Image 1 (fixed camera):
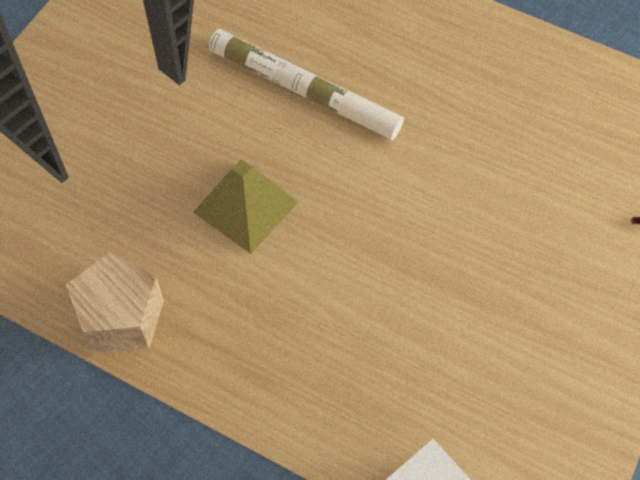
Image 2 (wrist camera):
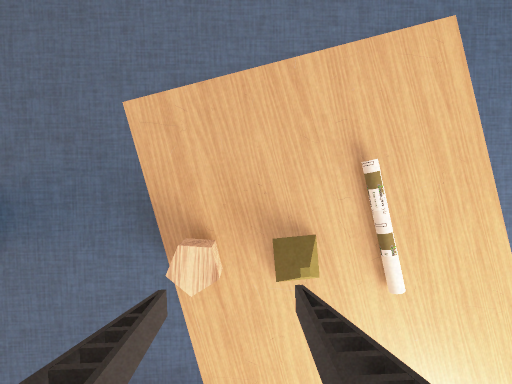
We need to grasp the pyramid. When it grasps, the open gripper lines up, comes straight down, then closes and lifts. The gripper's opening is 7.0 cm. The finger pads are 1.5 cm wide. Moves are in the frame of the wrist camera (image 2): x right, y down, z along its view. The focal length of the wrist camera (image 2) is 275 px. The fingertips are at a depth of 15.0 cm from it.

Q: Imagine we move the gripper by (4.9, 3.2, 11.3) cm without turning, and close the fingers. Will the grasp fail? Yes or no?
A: Yes

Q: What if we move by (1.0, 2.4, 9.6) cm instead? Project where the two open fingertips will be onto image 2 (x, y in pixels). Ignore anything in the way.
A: (212, 286) and (290, 283)

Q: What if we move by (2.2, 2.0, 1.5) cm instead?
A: (211, 325) and (327, 321)

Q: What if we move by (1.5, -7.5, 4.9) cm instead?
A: (210, 171) and (306, 169)
